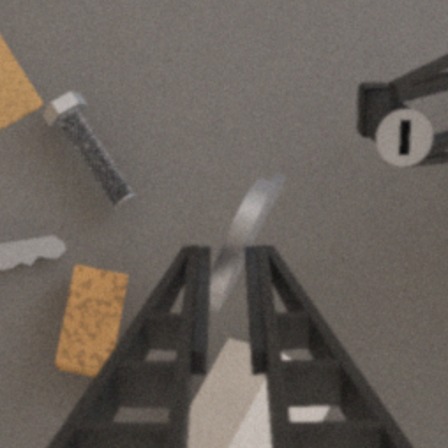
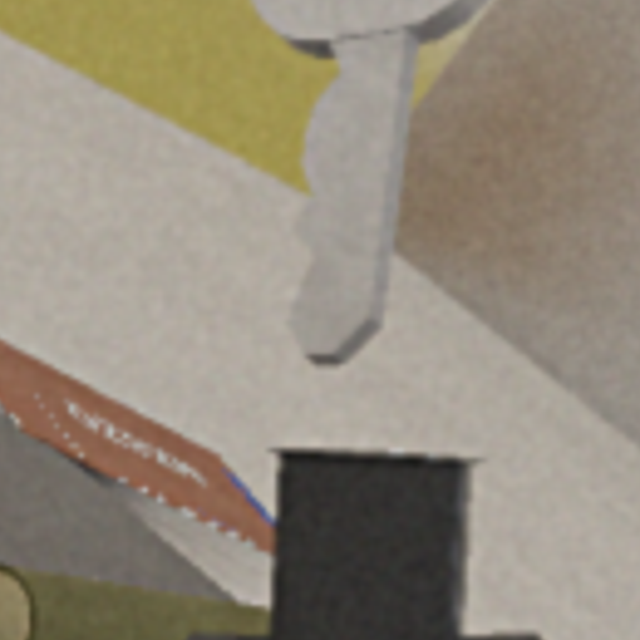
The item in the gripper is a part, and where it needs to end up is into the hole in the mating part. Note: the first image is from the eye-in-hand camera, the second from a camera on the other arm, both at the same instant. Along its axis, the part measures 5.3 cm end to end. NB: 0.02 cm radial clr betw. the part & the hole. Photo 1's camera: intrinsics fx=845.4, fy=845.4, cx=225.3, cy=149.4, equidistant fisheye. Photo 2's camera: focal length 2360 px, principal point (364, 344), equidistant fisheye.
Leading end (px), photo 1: (276, 187)
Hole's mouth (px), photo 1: (404, 137)
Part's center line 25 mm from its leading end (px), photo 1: (255, 219)
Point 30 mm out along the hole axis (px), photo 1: (441, 172)
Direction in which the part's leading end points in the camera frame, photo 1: [0.22, -0.21, 0.95]
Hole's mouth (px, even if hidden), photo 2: (376, 457)
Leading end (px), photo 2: (324, 360)
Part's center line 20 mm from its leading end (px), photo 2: (355, 138)
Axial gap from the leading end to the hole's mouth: 9.2 mm
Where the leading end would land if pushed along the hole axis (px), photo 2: (319, 475)
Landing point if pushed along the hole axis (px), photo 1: (271, 176)
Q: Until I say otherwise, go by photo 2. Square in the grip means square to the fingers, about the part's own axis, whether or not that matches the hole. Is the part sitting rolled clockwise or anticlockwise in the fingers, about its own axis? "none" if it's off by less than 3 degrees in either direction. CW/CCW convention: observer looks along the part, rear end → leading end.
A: Clockwise
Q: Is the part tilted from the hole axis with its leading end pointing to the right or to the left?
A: Left
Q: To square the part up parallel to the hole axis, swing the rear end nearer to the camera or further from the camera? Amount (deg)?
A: 15.9 degrees nearer
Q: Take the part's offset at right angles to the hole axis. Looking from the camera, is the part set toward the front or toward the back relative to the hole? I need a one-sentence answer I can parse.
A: It is set toward the back.
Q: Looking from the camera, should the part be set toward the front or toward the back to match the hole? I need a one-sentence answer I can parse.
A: It should be set toward the front.
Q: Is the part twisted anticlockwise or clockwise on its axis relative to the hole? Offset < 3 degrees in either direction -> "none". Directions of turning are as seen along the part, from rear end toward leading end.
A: Clockwise
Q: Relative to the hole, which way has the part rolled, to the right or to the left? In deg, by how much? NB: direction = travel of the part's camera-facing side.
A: 21.7 degrees left
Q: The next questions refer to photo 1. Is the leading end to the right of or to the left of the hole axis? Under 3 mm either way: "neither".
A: Left
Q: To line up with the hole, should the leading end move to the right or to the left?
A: Right
